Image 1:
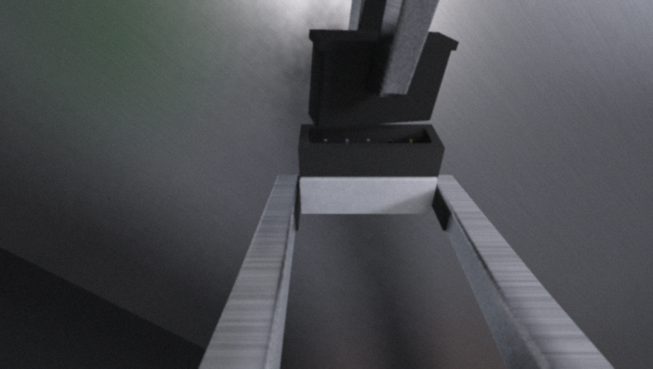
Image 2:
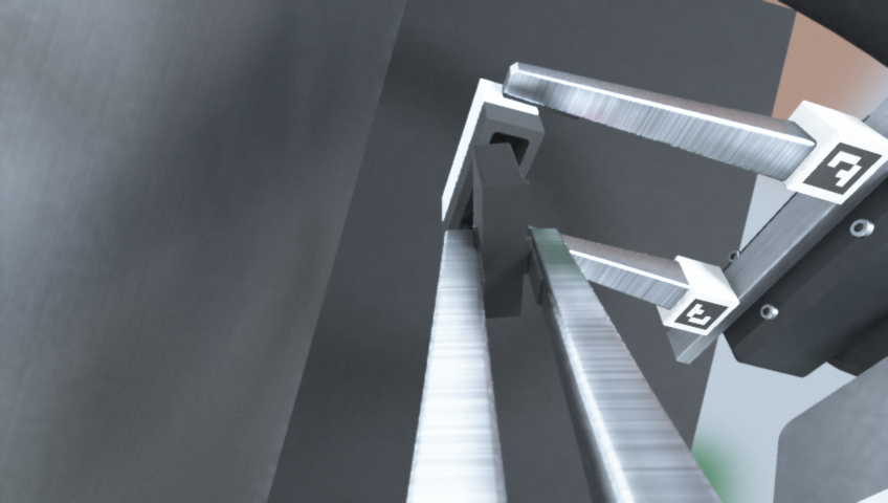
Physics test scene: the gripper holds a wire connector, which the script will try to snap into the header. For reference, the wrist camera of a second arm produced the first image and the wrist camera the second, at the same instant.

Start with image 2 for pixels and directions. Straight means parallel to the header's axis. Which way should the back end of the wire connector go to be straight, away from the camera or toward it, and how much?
Away from the camera, 4 degrees.

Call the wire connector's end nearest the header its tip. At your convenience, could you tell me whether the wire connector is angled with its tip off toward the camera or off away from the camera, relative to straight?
Away

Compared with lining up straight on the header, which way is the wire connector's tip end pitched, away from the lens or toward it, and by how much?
Away from the lens, 4°

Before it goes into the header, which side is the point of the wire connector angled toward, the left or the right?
It's angled toward the left.

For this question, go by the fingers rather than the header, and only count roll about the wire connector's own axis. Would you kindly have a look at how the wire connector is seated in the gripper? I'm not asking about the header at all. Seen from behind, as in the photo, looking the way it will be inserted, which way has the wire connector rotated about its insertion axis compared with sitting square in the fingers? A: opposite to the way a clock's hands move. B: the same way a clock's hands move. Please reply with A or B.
A

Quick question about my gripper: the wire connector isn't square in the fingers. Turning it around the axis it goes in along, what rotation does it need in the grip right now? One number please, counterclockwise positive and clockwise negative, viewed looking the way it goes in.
-2°

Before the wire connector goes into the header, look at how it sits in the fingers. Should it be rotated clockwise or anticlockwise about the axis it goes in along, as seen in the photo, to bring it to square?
It should be rotated clockwise.

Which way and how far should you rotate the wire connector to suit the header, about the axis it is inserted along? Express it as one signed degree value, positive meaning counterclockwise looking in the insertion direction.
-18°
